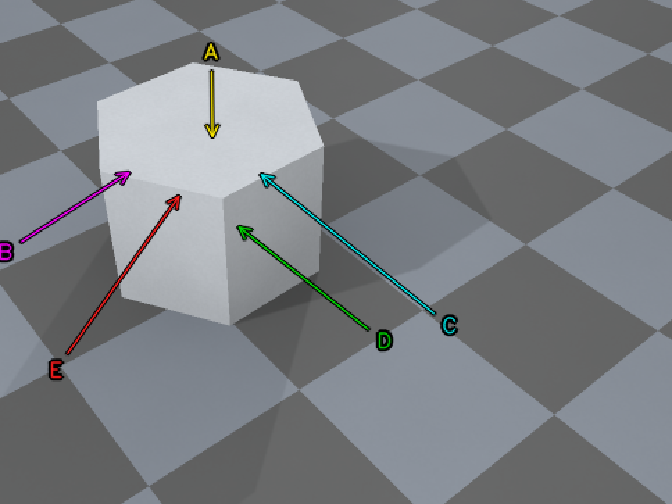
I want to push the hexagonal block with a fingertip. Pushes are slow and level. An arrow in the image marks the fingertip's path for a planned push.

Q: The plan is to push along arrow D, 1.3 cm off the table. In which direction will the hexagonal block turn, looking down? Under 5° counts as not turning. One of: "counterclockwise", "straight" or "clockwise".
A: straight
